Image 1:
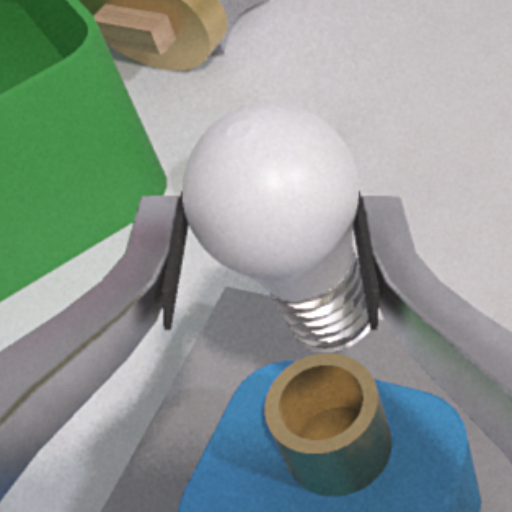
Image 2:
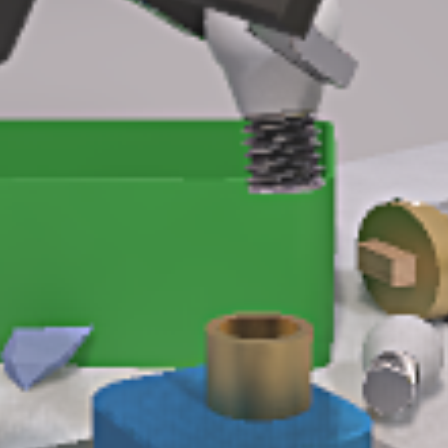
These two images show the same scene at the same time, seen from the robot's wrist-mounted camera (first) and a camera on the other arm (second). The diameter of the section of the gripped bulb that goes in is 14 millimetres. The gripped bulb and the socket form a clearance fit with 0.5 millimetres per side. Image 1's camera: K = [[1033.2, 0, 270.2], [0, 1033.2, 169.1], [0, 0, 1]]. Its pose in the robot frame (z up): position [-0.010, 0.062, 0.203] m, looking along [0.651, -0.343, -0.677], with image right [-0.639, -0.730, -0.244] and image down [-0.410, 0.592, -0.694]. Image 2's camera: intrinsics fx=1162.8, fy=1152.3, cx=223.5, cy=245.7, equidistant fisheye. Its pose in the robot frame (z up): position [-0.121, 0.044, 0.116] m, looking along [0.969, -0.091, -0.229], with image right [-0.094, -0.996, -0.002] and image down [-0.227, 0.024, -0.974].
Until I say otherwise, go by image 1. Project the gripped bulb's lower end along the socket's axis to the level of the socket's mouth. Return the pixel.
[368, 414]
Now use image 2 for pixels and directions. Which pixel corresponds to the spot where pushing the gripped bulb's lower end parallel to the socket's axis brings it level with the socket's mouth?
[284, 340]
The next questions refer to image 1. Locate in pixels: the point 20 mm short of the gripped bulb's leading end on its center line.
[292, 233]
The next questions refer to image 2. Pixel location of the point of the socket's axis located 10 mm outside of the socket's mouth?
[259, 275]
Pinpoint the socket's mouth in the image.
[258, 327]
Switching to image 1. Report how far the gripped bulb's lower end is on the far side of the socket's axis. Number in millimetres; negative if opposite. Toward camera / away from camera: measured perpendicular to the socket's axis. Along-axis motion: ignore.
-6
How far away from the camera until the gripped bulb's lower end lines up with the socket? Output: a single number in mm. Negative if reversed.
6
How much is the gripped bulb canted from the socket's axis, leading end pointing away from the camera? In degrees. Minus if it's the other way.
-1
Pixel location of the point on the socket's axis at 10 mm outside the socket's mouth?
[308, 369]
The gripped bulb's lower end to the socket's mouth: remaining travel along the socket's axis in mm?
28 mm
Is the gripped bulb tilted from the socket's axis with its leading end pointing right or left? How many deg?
6° right
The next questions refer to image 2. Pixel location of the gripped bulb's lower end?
[285, 189]
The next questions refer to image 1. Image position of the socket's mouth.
[320, 401]
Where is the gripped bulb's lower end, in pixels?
[335, 317]
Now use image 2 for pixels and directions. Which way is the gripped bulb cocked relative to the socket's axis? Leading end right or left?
Right
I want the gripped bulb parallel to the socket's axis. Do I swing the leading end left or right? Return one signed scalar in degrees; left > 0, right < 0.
5
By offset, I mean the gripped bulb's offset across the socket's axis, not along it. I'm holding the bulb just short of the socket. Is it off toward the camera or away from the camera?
It's off toward the camera.
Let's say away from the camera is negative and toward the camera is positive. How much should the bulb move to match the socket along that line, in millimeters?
-8 mm
